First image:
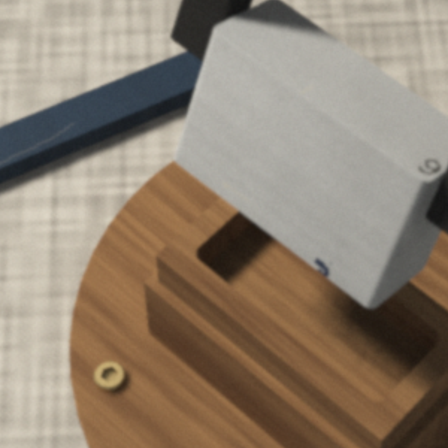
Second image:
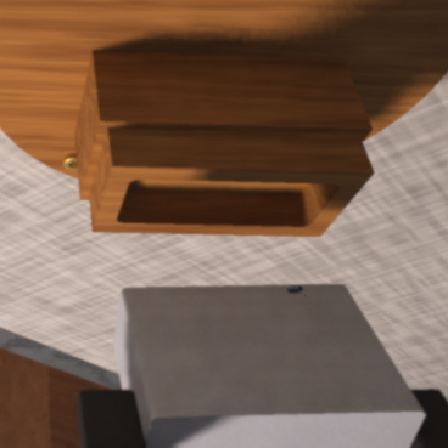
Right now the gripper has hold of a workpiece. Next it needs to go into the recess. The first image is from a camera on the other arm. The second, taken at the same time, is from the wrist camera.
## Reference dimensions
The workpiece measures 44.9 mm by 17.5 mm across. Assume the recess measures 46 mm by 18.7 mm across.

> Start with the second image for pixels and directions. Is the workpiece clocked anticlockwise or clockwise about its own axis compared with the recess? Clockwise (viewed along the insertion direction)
anticlockwise
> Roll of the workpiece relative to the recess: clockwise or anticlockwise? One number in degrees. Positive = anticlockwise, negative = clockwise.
1.7
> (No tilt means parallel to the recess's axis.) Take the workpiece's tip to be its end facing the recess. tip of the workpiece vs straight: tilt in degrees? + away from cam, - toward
+19.7°
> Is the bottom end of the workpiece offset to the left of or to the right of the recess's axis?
left
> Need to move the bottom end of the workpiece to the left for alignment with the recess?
no
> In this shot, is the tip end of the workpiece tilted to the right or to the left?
It's tilted to the left.
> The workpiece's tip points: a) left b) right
a
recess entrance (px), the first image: (316,294)
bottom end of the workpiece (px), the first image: (298,212)
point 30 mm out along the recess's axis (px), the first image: (322,207)
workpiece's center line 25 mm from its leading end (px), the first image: (340,102)
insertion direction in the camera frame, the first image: [-0.05, 0.58, 0.81]
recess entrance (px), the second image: (224,204)
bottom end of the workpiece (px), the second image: (227,317)
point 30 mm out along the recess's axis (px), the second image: (254,336)
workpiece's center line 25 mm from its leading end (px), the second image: (271,428)
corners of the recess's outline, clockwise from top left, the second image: (130,179), (343,184), (309,227), (115,223)
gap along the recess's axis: 26 mm
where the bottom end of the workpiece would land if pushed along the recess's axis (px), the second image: (204,207)
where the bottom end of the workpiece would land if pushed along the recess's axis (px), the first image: (294,285)
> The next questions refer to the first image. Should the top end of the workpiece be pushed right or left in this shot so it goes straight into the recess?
Left.
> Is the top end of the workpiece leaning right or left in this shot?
Right.
